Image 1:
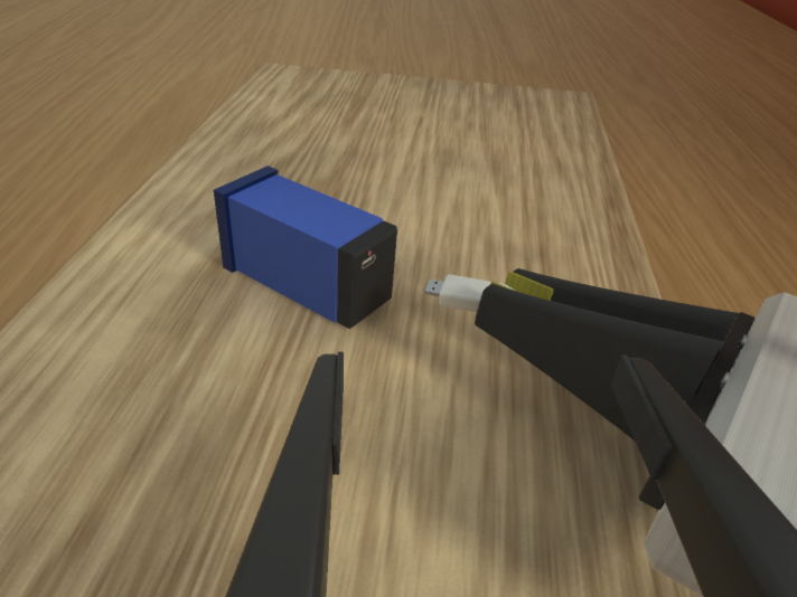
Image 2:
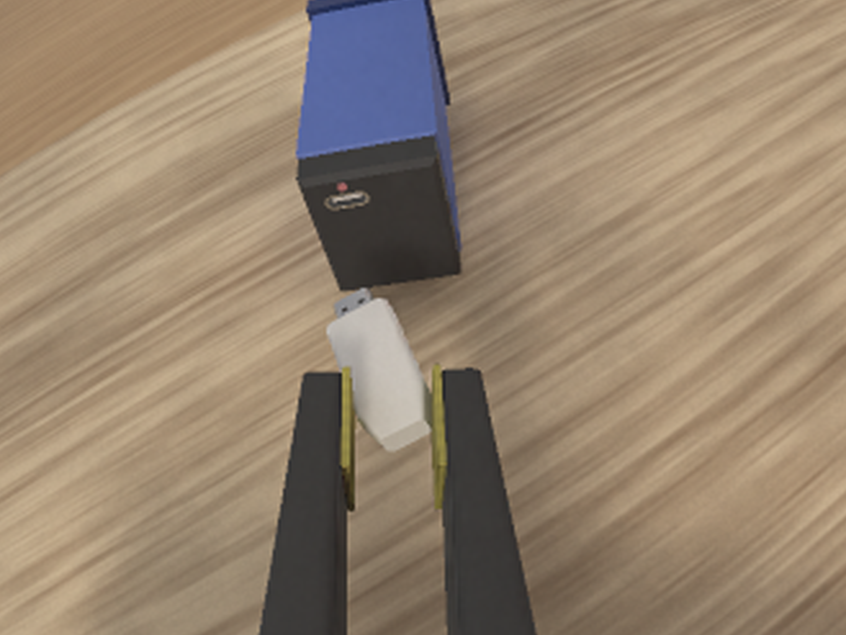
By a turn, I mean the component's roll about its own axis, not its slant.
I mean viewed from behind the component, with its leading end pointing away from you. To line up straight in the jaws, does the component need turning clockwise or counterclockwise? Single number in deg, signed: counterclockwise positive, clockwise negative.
-22
